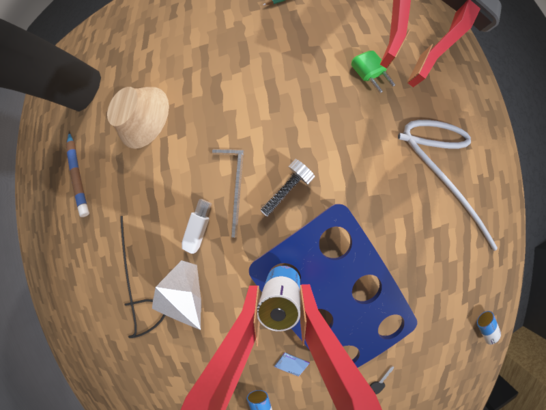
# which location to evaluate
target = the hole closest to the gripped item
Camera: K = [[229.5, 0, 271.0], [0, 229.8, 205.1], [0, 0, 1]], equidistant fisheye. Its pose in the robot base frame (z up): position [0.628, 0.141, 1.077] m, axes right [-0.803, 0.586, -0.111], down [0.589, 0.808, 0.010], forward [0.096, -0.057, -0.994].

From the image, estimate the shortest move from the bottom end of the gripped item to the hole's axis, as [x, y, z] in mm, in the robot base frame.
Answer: [1.1, 1.9, 0.0]
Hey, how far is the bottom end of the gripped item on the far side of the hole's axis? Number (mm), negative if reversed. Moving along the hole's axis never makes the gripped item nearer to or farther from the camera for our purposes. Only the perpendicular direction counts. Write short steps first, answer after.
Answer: Leading end at (283, 280), hole at (284, 278)
Gap along the axis ≈ 11.4 mm
Pushed straight in, it lands at (284, 276)
Its miss has a component of 2.4 px closer to the camera
Scale that way ≈ 1.12 px/mm
Offset = 2.4 / 1.12 = 2.1 mm
So: -2.1
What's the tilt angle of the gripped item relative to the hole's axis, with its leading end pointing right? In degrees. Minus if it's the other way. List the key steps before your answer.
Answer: Leading end at (283, 280)
50 mm back along its center line: (278, 314)
If it were straight, that would be at (278, 308)
The difference has a component of 1.1 px right
At about 1.72 px/mm, that's 1.1 / 1.72 = 0.6 mm
Its rear end leans asin(0.6 / 50) = 1° that way, so its leading end points left
So: -1
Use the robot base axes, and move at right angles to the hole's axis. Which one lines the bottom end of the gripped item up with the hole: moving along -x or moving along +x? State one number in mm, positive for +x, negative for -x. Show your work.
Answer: Move right ≈ 0.6 mm, along [-0.71, 0.71, 0.00]
Move farther from the camera ≈ 2.1 mm, along [0.71, 0.71, 0.00]
x: 0.6 × -0.71 + 2.1 × 0.71 = 1.1 mm
So: +1.1
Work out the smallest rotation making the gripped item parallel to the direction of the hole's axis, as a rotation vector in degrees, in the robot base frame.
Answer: [3, -2, 0]
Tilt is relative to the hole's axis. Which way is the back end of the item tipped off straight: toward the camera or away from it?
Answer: The back end is tipped away from the camera.
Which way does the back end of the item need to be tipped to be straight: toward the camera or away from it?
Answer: The back end needs to be tipped toward the camera.
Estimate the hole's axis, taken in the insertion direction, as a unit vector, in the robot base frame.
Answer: [0.00, 0.00, -1.00]
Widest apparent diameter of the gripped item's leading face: 33 px
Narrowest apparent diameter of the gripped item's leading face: 30 px
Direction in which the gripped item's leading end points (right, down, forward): [0.11, -0.08, 0.99]
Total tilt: 4 degrees
